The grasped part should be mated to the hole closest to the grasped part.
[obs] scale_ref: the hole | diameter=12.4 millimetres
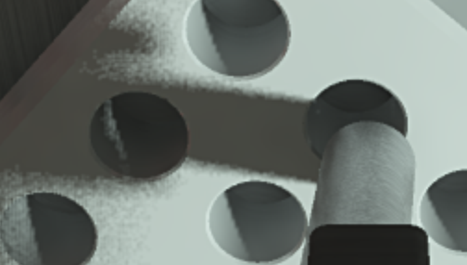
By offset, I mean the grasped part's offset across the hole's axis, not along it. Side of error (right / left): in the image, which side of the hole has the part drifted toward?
Right
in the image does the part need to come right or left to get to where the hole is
left
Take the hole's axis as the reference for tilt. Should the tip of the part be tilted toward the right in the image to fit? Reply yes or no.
no
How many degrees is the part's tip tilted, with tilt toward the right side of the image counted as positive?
4.0°
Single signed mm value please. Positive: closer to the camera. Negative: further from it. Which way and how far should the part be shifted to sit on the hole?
3.7
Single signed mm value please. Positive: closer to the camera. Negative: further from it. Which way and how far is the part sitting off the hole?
-3.7
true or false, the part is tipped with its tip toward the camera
false
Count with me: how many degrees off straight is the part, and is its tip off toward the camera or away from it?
2.5 degrees, away from the camera.
